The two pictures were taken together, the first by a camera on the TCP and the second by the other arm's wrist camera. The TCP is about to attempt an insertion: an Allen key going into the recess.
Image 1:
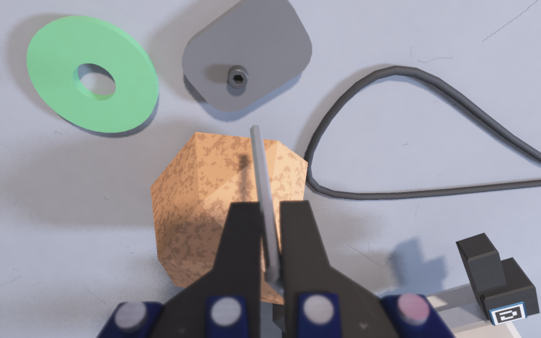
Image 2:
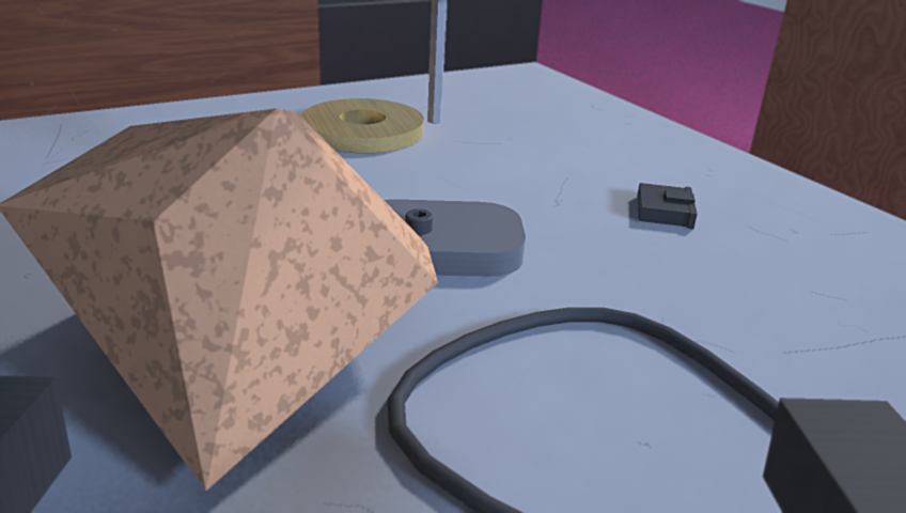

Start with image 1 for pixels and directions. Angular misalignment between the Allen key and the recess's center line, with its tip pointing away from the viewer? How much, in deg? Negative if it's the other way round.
-4.2
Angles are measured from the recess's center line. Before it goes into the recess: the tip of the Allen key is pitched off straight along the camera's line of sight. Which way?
Toward the lens
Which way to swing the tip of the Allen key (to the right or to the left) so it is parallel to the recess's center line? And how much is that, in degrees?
right, 2.9 deg
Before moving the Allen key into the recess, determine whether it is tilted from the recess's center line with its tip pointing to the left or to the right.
left
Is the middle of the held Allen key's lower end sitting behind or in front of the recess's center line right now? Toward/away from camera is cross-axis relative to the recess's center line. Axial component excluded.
behind
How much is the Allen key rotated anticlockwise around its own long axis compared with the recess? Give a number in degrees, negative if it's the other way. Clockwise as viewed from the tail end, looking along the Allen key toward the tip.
-8.2
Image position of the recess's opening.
(237, 79)
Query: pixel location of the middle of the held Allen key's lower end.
(255, 128)
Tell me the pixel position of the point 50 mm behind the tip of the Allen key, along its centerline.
(274, 271)
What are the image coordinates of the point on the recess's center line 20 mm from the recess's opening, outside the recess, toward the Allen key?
(237, 105)
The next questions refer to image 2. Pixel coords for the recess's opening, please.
(419, 214)
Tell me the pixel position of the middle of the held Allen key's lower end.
(434, 121)
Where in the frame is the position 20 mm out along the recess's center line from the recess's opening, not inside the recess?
(421, 147)
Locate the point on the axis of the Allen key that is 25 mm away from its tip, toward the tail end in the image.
(438, 25)
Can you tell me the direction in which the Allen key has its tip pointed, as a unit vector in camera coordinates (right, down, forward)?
[-0.05, 0.83, 0.55]
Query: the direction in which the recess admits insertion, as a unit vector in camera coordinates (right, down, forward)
[-0.05, 0.88, 0.48]
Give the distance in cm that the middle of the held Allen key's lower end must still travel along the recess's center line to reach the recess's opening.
2.95 cm
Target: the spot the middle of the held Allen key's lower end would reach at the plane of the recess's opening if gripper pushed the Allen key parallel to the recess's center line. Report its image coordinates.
(429, 223)
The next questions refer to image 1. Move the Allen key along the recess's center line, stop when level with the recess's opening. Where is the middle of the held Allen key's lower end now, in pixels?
(253, 87)
